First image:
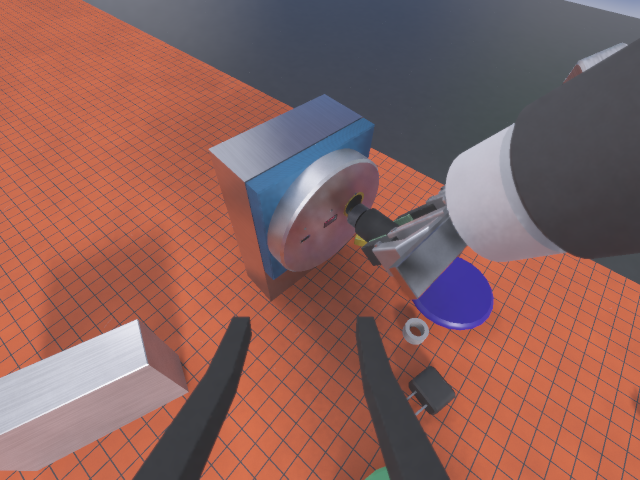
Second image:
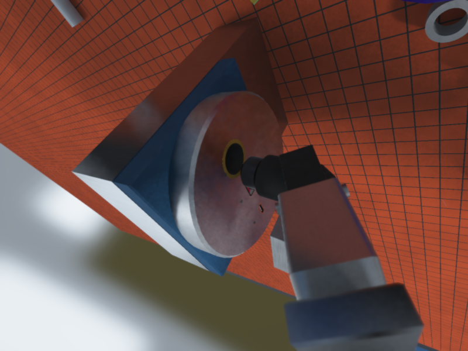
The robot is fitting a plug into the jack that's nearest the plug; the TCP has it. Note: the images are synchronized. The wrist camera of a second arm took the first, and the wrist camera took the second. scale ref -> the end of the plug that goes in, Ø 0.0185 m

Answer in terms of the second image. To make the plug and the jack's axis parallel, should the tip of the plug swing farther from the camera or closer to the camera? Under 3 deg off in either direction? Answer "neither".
neither
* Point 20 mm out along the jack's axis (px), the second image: (264, 162)
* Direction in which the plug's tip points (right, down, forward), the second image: [-0.78, -0.21, 0.58]
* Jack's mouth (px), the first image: (353, 204)
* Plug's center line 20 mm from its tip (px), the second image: (276, 178)
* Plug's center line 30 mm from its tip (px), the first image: (381, 233)
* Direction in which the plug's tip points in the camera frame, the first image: [-0.65, -0.57, 0.50]
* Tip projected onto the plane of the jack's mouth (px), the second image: (238, 169)
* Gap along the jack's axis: 6 mm
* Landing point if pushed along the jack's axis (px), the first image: (347, 207)
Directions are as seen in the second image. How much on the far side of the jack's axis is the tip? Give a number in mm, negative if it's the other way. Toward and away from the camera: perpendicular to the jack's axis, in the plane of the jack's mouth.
+5
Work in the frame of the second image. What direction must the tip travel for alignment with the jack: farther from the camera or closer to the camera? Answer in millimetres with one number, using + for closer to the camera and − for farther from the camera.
+5
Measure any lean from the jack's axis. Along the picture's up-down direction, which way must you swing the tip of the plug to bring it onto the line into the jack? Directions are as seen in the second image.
Downward
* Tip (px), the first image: (353, 211)
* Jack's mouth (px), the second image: (234, 159)
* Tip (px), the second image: (246, 170)
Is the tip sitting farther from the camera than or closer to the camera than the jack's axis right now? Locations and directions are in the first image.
Closer
